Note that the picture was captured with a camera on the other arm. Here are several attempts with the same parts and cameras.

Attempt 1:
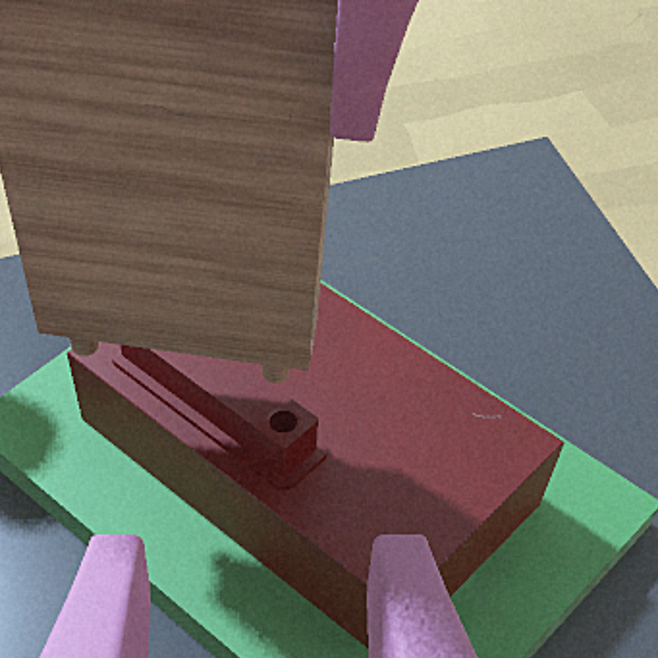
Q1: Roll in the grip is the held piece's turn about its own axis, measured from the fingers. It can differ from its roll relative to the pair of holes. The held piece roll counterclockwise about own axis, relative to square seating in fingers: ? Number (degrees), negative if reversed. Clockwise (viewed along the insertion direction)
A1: 0

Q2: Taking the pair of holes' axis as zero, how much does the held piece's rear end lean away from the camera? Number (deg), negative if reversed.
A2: -1

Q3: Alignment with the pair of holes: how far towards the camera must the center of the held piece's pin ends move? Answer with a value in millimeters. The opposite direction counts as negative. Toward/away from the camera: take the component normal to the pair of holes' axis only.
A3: -2.5
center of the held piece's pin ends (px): (179, 361)

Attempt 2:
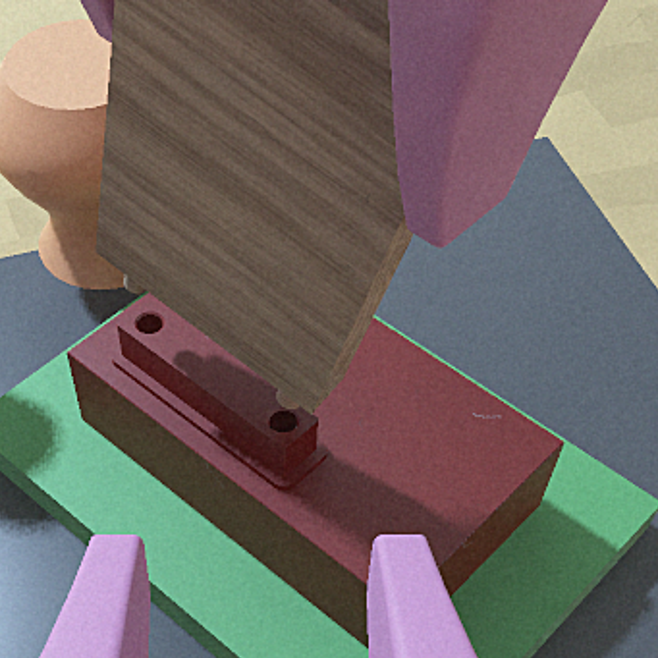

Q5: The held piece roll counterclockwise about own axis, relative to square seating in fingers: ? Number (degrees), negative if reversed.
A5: +9

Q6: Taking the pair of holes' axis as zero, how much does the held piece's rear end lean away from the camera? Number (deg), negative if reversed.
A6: -9

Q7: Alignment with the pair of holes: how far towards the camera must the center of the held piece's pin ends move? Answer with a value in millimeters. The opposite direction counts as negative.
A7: 0.0
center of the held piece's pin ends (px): (212, 341)

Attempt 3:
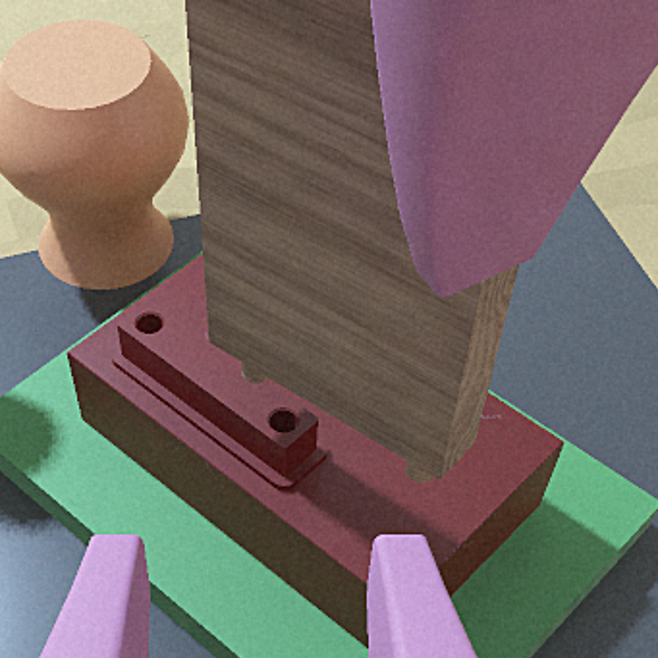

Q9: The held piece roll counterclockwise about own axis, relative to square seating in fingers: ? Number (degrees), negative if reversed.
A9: +22

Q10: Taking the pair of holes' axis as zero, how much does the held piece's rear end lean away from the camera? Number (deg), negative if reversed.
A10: +2

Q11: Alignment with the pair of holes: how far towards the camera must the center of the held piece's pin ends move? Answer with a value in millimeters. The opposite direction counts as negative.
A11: -17.9
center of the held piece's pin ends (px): (335, 422)

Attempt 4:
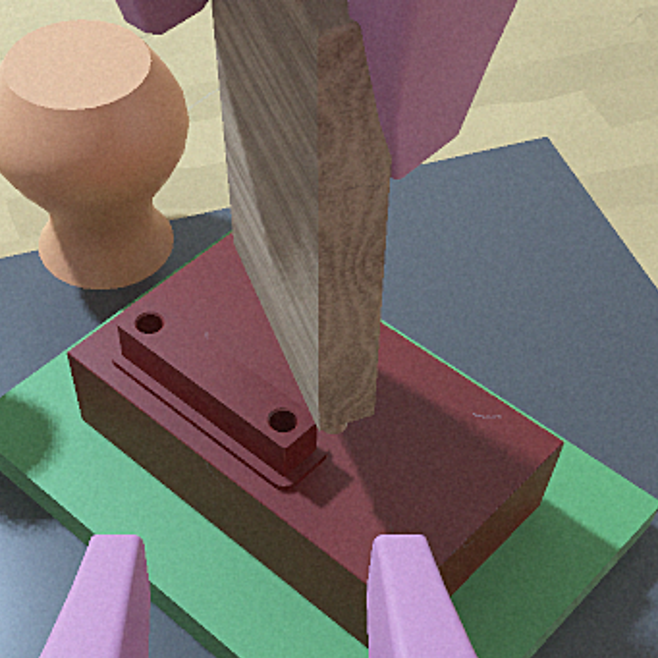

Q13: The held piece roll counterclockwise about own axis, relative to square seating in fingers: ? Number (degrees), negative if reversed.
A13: -29

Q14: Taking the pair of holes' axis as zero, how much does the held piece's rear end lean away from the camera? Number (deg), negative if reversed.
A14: -1

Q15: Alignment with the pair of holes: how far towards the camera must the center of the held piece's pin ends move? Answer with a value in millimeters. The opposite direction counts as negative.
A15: +0.3
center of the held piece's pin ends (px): (300, 354)

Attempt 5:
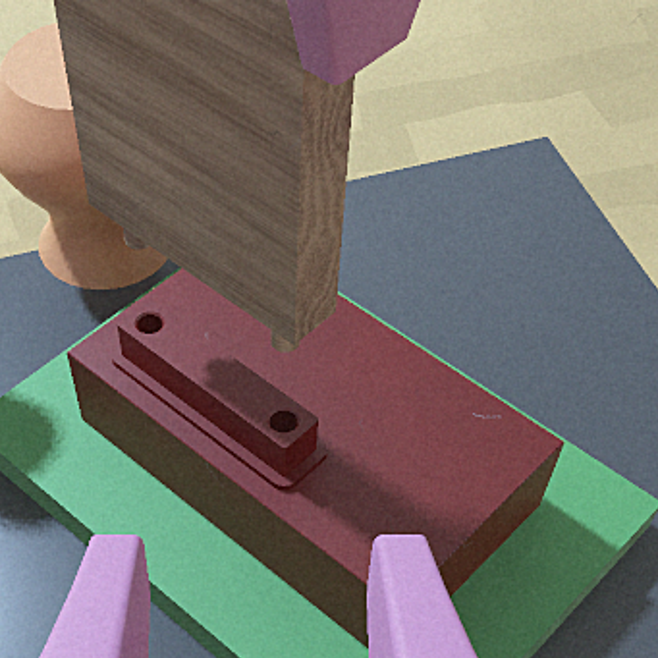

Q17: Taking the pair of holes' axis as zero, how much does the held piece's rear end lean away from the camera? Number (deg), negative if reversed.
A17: 0

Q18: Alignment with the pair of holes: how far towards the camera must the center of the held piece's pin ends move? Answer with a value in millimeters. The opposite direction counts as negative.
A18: 0.0
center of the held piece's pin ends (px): (209, 291)

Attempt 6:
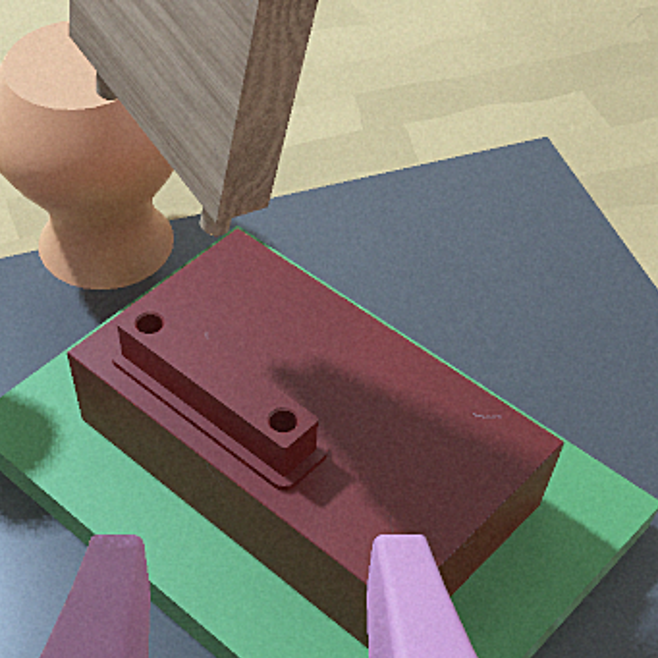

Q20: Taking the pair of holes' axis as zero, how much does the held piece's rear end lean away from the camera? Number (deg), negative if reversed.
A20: -2

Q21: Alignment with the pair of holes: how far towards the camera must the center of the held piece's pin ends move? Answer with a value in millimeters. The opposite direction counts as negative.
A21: +17.9
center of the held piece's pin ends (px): (159, 158)

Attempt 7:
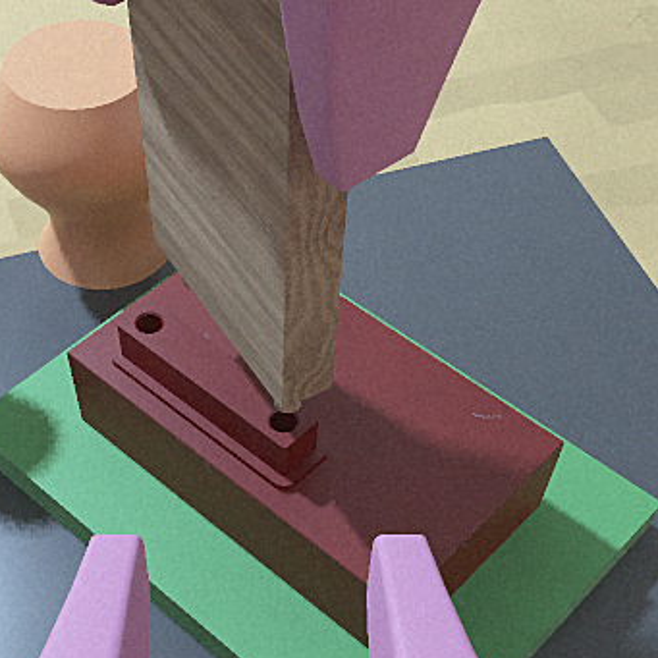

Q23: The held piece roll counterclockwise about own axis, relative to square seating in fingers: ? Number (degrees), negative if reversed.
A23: -10

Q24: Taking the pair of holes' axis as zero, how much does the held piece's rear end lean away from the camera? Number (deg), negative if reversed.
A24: 0

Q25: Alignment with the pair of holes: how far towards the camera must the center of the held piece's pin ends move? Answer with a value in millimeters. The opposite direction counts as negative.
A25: +3.1
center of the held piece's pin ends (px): (239, 341)

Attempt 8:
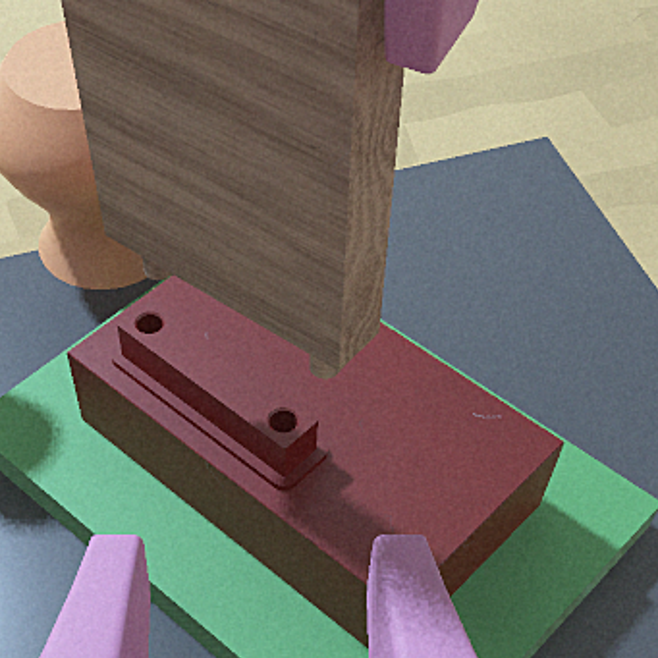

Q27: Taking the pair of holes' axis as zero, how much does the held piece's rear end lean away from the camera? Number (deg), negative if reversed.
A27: +1

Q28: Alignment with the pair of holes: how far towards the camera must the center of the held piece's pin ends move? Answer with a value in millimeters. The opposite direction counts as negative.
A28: -11.0
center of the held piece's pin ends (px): (239, 319)
